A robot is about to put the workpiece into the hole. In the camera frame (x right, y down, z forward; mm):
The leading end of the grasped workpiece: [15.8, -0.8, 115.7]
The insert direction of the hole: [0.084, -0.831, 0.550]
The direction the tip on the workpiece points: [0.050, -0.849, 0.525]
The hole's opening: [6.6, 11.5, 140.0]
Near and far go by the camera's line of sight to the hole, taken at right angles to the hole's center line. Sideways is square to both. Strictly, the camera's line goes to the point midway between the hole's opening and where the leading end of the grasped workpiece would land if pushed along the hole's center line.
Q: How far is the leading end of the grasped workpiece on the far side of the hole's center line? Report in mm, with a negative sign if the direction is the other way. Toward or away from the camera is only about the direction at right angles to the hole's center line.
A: -26.5
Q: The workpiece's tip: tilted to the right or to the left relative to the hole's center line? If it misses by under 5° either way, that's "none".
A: none
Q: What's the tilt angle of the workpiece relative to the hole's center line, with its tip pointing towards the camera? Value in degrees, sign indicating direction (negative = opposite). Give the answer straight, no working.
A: 2
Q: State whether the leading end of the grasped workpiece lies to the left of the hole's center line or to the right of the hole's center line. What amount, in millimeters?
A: Right, 10.8 mm
